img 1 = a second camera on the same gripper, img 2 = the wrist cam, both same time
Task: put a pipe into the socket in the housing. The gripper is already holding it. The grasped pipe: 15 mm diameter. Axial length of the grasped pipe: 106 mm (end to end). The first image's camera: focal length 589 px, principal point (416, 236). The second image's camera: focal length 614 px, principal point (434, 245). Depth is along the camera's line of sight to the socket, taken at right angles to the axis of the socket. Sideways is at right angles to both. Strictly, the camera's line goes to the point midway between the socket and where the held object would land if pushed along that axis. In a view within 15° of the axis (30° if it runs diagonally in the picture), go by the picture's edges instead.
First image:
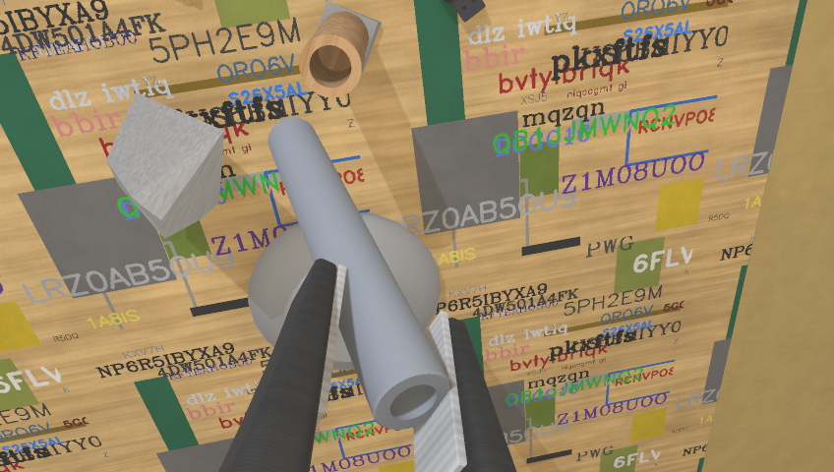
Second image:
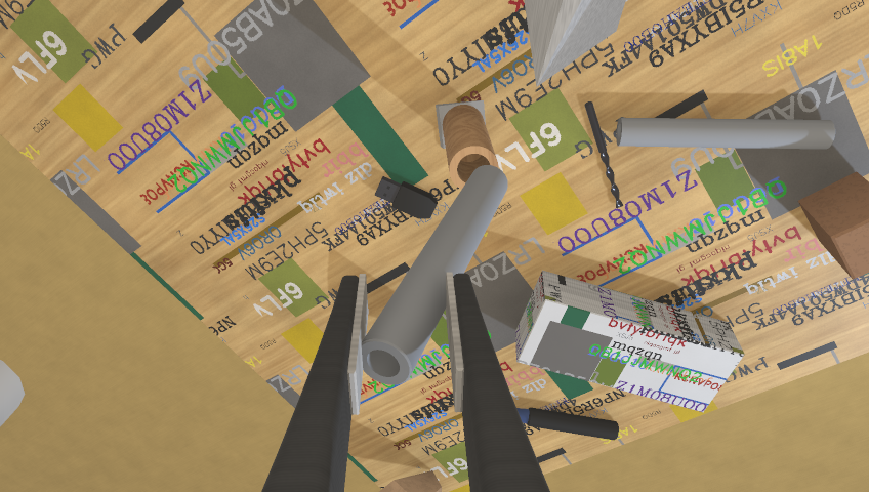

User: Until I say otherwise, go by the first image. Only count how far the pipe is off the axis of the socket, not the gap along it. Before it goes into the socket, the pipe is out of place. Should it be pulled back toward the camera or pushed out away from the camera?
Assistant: Pulled back
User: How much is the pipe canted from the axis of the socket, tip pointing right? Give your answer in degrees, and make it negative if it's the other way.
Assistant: -21.0
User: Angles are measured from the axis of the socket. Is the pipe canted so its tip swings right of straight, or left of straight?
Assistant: Left
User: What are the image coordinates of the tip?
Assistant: (292, 139)
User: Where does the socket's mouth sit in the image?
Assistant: (330, 66)
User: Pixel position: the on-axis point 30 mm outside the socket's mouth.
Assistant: (321, 86)
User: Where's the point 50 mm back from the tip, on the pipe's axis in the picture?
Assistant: (333, 228)
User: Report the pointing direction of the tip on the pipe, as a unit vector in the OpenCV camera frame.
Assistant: [-0.36, -0.56, 0.75]
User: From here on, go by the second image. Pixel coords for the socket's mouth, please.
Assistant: (473, 169)
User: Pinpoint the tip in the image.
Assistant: (489, 182)
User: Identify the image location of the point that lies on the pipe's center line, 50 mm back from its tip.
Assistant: (450, 248)
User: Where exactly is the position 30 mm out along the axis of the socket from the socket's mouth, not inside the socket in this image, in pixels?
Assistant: (480, 197)
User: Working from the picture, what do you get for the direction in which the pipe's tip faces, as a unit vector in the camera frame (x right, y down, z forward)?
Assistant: [0.32, -0.51, 0.80]
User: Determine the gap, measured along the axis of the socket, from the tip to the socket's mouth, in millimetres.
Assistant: 47.3 mm
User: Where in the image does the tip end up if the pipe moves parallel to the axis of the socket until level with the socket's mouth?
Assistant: (477, 139)
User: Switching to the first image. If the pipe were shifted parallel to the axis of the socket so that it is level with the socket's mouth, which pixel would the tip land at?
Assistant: (311, 99)
